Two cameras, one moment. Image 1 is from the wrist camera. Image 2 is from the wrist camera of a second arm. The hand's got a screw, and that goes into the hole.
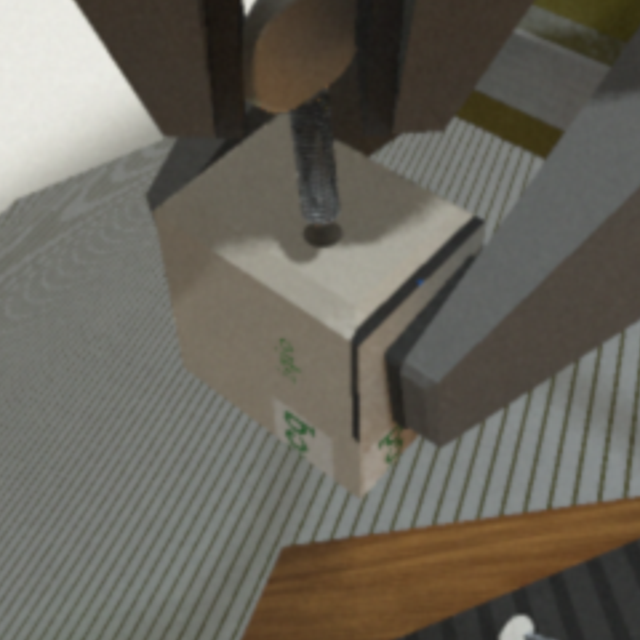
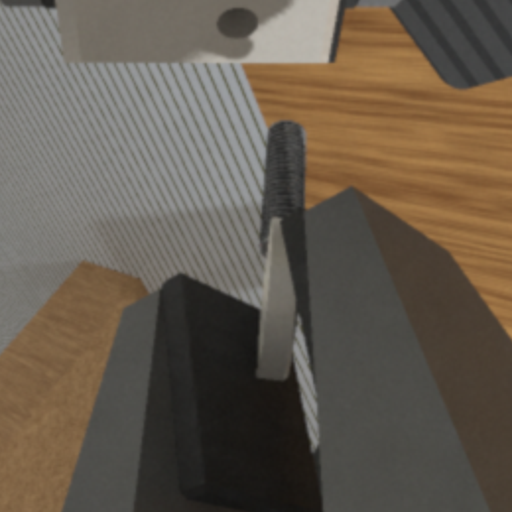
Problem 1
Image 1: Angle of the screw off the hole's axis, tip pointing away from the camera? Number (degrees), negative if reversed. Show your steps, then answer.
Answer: Tip at [321, 213]
20 mm back along its center line: [300, 37]
If it were straight, that would be at [314, 53]
The difference has a component of 18.4 px away from the camera
At about 6.89 px/mm, that's 18.4 / 6.89 = 2.7 mm
Its tail end leans asin(2.7 / 20) = 8° that way, so its tip points toward the camera
Final answer: -8
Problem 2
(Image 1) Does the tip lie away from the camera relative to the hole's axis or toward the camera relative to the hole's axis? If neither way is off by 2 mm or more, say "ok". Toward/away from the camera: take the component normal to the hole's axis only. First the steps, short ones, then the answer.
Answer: Image 1: tip at [321, 213], hole at [322, 233]
Image 2: tip at [286, 132], hole at [237, 23]
Let g be the gap along the axis, d the offset away from image 1's camera, and s the offset to the right in image 1
s ≈ -0.1 mm
In image 1 it looks 2.0 mm out along the axis: 0.68 g + 0.73 d = 2.0
In image 2 it looks 11.4 mm out along the axis: 0.66 g - 0.61 d - 0.44 s = 11.4
Solving: g = 10.6 mm, d = -7.1 mm
Final answer: Toward
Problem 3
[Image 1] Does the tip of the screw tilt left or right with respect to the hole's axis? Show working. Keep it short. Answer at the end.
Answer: Tip at [321, 213]
20 mm back along its center line: [300, 37]
If it were straight, that would be at [314, 53]
The difference has a component of 12.9 px left
At about 11.37 px/mm, that's 12.9 / 11.37 = 1.1 mm
Its tail end leans asin(1.1 / 20) = 3° that way, so its tip points right
Final answer: Right
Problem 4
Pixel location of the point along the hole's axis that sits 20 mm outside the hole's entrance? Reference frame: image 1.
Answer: [317, 94]
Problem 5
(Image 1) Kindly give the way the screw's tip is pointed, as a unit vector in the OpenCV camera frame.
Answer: [0.12, 0.80, 0.59]
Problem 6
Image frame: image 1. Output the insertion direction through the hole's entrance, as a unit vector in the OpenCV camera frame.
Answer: [0.06, 0.71, 0.70]
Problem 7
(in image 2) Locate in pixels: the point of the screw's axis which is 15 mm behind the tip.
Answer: [281, 255]
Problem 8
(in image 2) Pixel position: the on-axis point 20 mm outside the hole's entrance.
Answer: [248, 174]
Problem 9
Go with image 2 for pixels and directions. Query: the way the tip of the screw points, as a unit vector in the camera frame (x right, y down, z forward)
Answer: [0.13, -0.64, 0.76]
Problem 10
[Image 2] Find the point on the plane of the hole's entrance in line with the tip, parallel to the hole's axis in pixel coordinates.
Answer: [277, 60]
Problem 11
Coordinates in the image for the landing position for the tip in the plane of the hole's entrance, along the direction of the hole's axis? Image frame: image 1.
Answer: [324, 282]
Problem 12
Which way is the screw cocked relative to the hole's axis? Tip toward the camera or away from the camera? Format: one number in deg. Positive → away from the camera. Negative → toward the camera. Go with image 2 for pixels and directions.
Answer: +5
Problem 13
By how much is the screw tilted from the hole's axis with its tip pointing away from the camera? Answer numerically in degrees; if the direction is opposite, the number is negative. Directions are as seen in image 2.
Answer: +5
